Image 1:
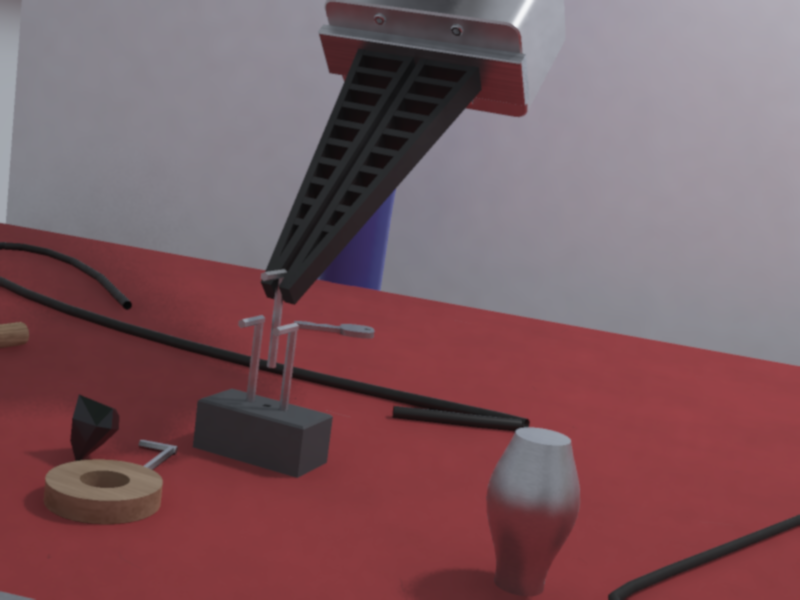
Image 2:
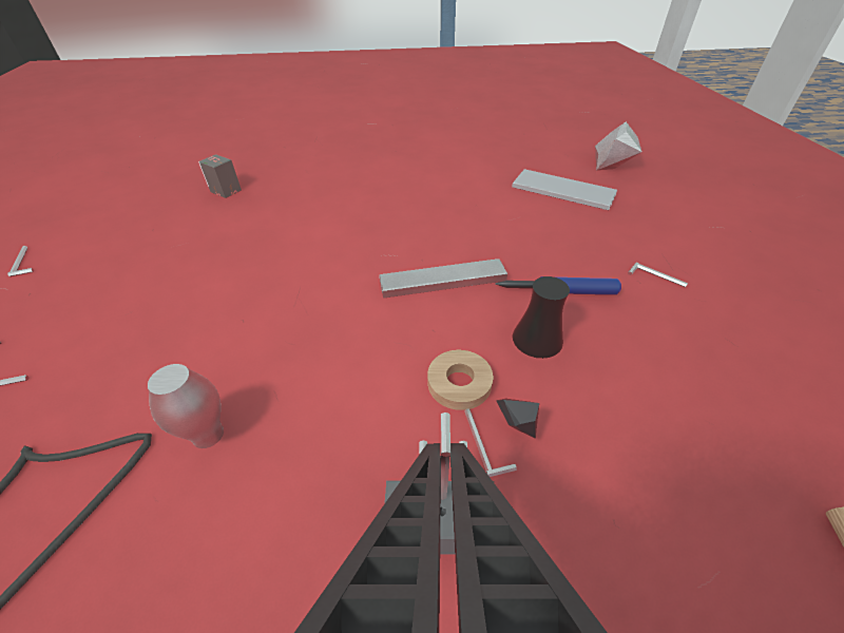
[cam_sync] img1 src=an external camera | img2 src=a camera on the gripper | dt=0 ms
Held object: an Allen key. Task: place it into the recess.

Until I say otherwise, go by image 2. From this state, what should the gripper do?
It's lined up and straight, so push it straight in.
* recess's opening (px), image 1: (266, 405)
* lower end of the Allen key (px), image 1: (271, 367)
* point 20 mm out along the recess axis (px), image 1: (273, 350)
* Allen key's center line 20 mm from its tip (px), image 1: (277, 311)
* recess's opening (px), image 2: (441, 511)
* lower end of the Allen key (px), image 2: (442, 495)
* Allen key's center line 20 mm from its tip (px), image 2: (444, 470)
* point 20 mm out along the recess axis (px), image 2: (443, 488)
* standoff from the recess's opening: 14 mm
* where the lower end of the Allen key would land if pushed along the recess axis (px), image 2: (441, 511)
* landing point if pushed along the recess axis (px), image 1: (266, 405)
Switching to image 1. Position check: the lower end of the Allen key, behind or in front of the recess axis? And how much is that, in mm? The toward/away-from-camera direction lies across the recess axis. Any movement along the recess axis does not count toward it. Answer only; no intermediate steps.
0 mm
